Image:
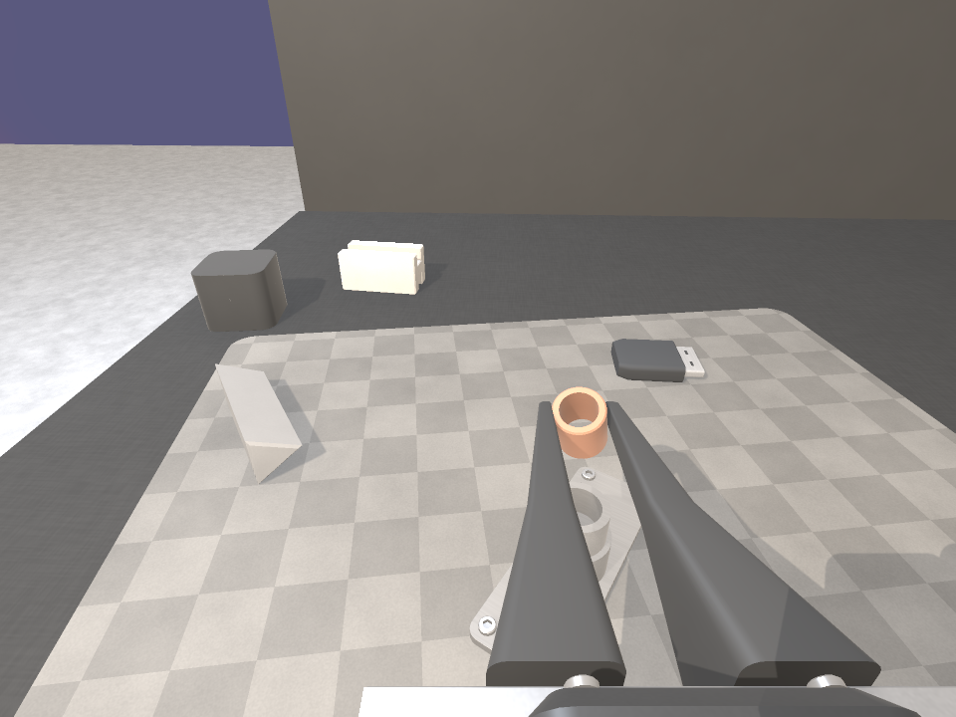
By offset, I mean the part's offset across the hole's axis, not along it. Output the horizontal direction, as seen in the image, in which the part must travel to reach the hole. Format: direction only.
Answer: right

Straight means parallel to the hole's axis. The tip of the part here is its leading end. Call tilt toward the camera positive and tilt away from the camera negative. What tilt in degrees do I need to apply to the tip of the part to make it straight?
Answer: +25°

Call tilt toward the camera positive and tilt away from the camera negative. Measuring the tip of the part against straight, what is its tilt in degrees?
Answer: -25°

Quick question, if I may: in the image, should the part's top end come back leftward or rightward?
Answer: It should come back 6° rightward.

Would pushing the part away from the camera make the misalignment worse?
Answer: Yes
